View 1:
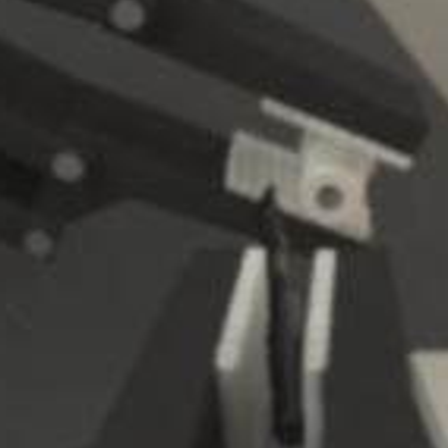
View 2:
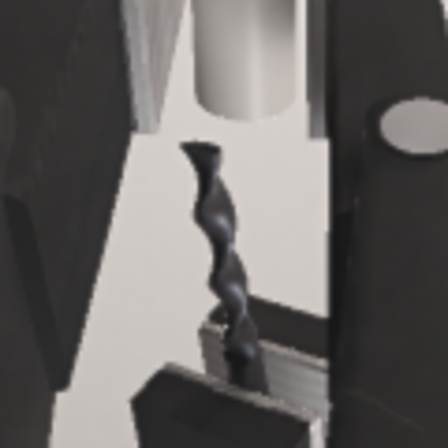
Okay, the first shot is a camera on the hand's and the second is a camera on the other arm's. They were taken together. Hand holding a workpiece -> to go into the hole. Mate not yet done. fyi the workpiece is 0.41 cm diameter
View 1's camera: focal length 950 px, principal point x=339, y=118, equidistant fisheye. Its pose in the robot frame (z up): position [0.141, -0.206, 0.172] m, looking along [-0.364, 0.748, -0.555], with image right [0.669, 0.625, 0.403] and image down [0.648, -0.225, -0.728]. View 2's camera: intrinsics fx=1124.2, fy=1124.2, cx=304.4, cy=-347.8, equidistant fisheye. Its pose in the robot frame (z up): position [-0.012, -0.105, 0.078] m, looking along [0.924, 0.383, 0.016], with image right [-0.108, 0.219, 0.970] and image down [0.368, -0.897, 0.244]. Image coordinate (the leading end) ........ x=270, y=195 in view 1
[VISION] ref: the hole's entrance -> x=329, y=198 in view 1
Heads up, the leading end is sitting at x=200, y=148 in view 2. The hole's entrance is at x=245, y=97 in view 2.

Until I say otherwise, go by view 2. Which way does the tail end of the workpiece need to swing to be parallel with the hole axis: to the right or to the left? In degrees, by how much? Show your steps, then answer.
Leading end at x=200, y=148
30 mm back along its center line: x=240, y=344
If it were straight, that would be at x=214, y=376
The difference has a component of 27.5 px to the right
At about 9.71 px/mm, that's 27.5 / 9.71 = 2.8 mm
Its tail end leans asin(2.8 / 30) = 5° that way, so its leading end points to the left
Answer: 5° left
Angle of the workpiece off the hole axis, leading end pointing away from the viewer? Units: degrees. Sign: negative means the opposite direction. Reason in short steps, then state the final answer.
Leading end at x=200, y=148
30 mm back along its center line: x=240, y=344
If it were straight, that would be at x=214, y=376
The difference has a component of 28.5 px away from the viewer
At about 6.49 px/mm, that's 28.5 / 6.49 = 4.4 mm
Its tail end leans asin(4.4 / 30) = 8° that way, so its leading end points toward the viewer
Answer: -8
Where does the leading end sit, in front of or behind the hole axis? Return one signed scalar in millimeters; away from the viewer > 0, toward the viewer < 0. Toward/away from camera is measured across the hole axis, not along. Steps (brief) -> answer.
View 2: leading end at x=200, y=148, hole at x=245, y=97
View 1: leading end at x=270, y=195, hole at x=329, y=198
Let g be the gap along the axis, d the offset away from view 2's camera, and s the offset to the right in view 2
s ≈ -4.3 mm
In view 2 it looks 4.6 mm out along the axis: 0.85 g - 0.53 d - 0.01 s = 4.6
In view 1 it looks -8.7 mm across the axis (right is positive): 0.93 d + 0.37 s = -8.7
Solving: g = 0.6 mm, d = -7.6 mm
Answer: -7.6
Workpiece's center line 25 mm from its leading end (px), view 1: x=278, y=278
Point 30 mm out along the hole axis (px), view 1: x=309, y=302
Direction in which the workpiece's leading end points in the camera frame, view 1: [-0.10, -0.34, 0.94]
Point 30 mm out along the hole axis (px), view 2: x=252, y=323
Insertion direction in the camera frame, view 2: [0.00, -0.99, -0.16]
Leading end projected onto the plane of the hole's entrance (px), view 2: x=200, y=143
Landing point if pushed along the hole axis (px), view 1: x=270, y=194
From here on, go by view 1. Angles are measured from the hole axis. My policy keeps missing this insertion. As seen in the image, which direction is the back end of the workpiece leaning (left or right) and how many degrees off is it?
Right, 10 degrees
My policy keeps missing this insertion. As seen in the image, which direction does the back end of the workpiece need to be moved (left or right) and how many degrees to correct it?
Left, 10 degrees
